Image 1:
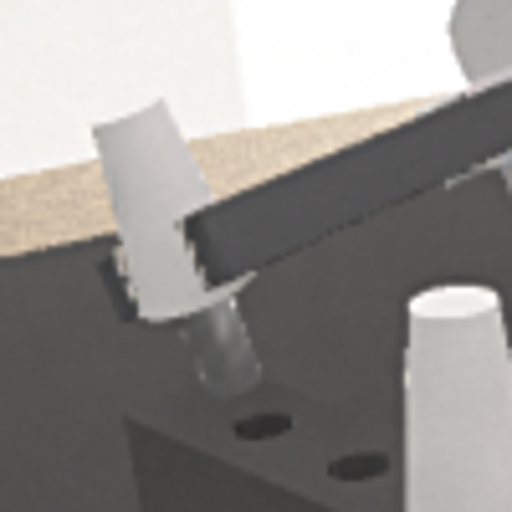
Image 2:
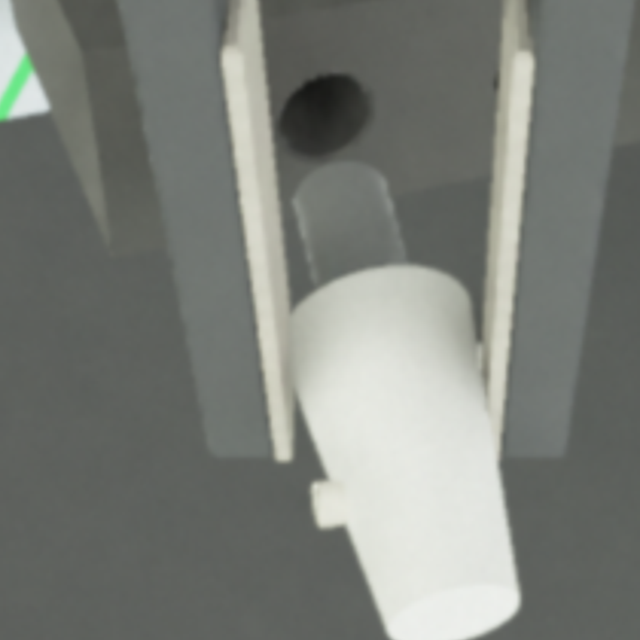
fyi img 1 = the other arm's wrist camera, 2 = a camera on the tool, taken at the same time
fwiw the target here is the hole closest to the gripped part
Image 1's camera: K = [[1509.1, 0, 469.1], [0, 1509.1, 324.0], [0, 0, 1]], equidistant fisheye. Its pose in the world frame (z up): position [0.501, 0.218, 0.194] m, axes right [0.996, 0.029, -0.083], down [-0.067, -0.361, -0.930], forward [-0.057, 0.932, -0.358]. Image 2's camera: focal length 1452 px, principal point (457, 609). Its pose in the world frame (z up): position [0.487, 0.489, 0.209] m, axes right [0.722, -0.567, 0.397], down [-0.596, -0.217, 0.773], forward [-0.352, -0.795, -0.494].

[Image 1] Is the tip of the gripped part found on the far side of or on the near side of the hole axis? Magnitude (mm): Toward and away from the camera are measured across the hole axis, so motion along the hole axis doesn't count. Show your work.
Image 1: tip at (235, 385), hole at (261, 425)
Image 2: tip at (339, 192), hole at (326, 118)
Let g be the gap along the axis, d the offset away from image 1's camera, and s the offset to the right in image 1
s ≈ -2.7 mm
In image 1 it looks 5.9 mm out along the axis: 0.91 g + 0.4 d = 5.9
In image 2 it looks 5.6 mm out along the axis: 0.66 g - 0.64 d - 0.38 s = 5.6
Solving: g = 6.6 mm, d = -0.3 mm
=> 0.3 mm to the near side
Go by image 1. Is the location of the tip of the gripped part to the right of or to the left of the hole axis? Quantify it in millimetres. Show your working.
Tip at (235, 385), hole at (261, 425)
Gap along the axis ≈ 6.6 mm
Pushed straight in, it lands at (242, 429)
Its miss has a component of 19.7 px left
Scale that way ≈ 7.24 px/mm
Offset = 19.7 / 7.24 = 2.7 mm
=> 2.7 mm left
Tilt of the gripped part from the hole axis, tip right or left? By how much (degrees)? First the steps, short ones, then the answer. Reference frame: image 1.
Tip at (235, 385)
30 mm back along its center line: (154, 184)
If it were straight, that would be at (204, 172)
The difference has a component of 51.1 px left
At about 7.68 px/mm, that's 51.1 / 7.68 = 6.7 mm
Its rear end leans asin(6.7 / 30) = 13° that way, so its tip points right
=> 13 deg right
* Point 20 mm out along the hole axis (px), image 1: (241, 289)
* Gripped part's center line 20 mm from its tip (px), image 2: (392, 387)
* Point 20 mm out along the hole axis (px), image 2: (414, 270)
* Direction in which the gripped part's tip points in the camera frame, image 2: [-0.24, -0.89, 0.38]
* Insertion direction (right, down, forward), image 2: [-0.40, -0.77, 0.49]
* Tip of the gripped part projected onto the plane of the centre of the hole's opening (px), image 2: (312, 144)
